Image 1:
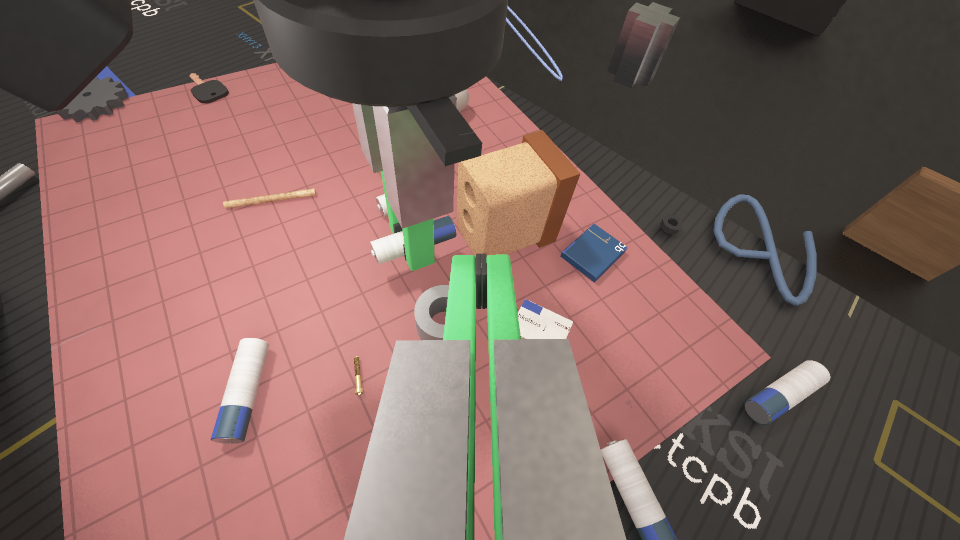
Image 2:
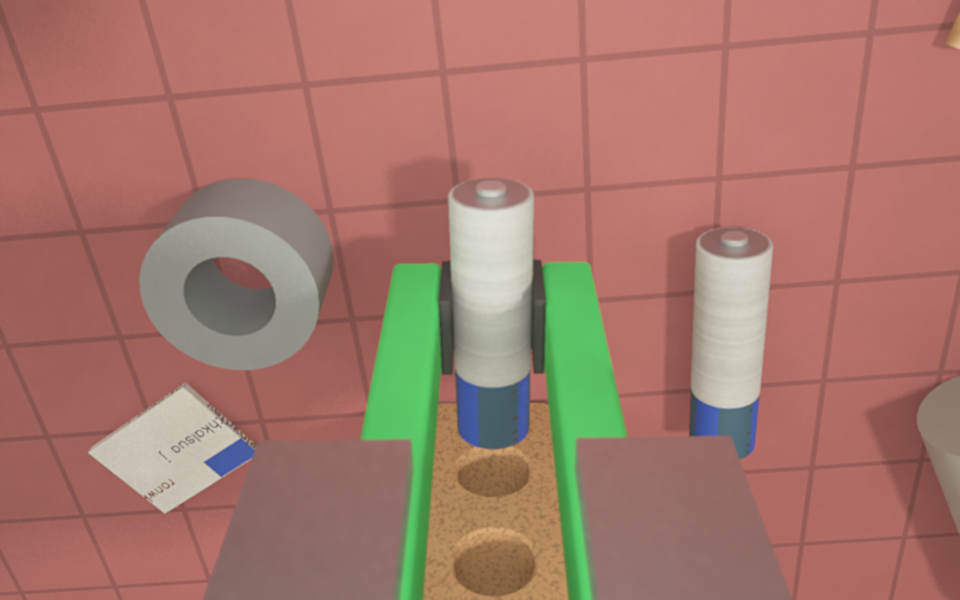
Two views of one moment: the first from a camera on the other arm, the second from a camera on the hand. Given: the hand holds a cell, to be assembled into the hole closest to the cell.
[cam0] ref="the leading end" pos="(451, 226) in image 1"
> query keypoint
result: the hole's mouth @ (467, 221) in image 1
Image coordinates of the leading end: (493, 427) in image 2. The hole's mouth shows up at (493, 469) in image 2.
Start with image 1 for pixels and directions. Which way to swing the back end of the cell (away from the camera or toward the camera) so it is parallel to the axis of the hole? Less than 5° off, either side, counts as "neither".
neither
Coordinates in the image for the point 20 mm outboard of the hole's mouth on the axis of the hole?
(438, 231)
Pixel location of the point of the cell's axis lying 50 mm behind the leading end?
(374, 253)
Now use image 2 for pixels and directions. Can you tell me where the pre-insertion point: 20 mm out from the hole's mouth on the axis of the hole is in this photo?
(492, 390)
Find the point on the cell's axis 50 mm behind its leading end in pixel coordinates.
(490, 192)
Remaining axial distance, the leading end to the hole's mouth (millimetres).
11.0 mm
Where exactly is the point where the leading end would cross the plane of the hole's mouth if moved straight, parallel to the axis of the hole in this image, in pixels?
(493, 469)
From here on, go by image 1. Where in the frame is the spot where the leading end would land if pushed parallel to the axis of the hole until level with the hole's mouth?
(467, 221)
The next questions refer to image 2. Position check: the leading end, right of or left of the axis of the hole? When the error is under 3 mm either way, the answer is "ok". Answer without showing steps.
ok
